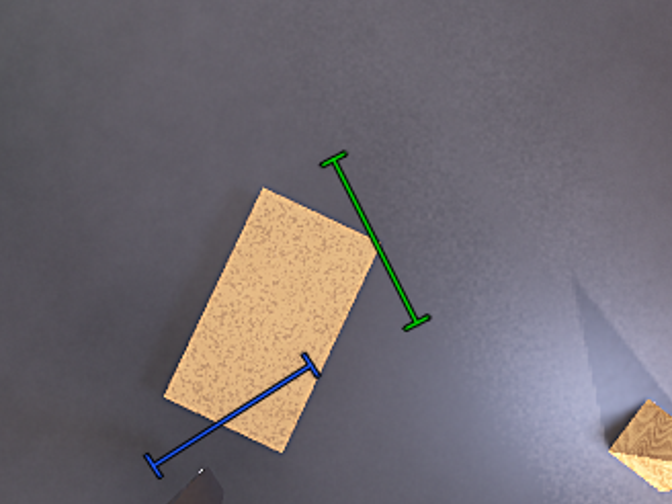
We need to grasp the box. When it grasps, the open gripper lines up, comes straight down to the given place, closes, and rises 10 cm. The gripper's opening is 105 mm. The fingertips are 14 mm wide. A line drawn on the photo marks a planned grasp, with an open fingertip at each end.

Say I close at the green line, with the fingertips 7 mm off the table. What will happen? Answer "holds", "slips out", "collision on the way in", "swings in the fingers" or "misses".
slips out
